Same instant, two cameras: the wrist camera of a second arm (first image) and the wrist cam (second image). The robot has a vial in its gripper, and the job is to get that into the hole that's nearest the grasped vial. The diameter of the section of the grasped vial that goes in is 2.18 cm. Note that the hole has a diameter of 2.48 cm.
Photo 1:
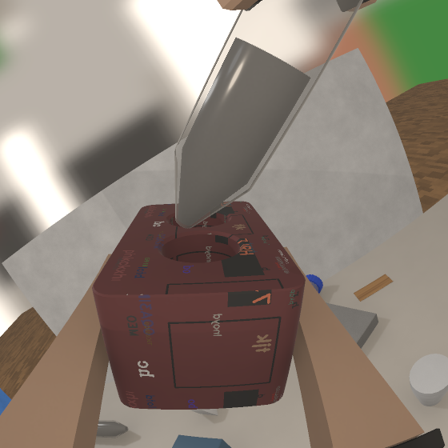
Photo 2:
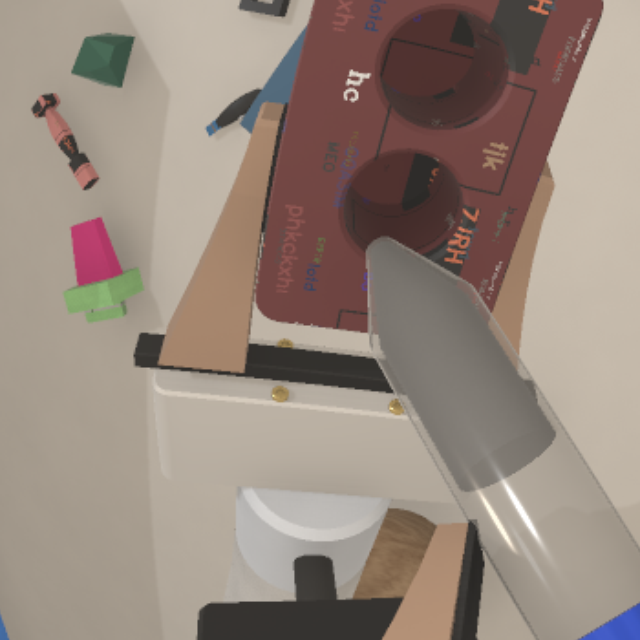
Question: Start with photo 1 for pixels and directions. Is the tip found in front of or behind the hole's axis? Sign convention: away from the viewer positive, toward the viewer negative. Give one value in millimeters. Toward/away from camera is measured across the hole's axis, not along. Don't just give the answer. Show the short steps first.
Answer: Photo 1: tip at [184, 221], hole at [200, 244]
Photo 2: tip at [379, 246], hole at [404, 211]
Let g be the gap along the axis, d the offset away from photo 1's camera, and s the offset to the right in photo 1
s ≈ -4.5 mm
In photo 1 it looks 6.6 mm out along the axis: 0.93 g + 0.37 d + 0.01 s = 6.6
In photo 2 it looks 5.6 mm out along the axis: 0.35 g - 0.84 d + 0.42 s = 5.6
Solving: g = 9.2 mm, d = -5.1 mm
Final answer: -5.1

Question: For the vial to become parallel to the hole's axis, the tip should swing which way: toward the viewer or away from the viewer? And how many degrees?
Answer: 22 degrees toward

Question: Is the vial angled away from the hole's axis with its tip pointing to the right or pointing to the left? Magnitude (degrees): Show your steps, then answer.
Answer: Tip at [184, 221]
50 mm back along its center line: [273, 57]
If it were straight, that would be at [173, 44]
The difference has a component of 90.5 px to the right
At about 4.11 px/mm, that's 90.5 / 4.11 = 22.0 mm
Its back end leans asin(22.0 / 50) = 26° that way, so its tip points to the left
Final answer: 26 degrees left
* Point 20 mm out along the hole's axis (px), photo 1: [197, 180]
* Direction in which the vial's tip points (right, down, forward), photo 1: [-0.38, 0.70, 0.60]
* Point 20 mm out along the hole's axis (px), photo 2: [413, 247]
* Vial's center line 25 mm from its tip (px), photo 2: [437, 343]
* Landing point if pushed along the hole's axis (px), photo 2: [377, 230]
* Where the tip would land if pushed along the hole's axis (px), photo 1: [185, 251]

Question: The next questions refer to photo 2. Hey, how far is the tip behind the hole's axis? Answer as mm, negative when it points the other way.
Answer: 2.9

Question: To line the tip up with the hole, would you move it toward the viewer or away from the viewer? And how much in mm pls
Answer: 2.9 mm toward

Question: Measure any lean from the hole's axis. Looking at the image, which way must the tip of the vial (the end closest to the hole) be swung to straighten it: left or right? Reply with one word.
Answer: right

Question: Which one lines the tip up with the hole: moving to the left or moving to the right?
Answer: Right
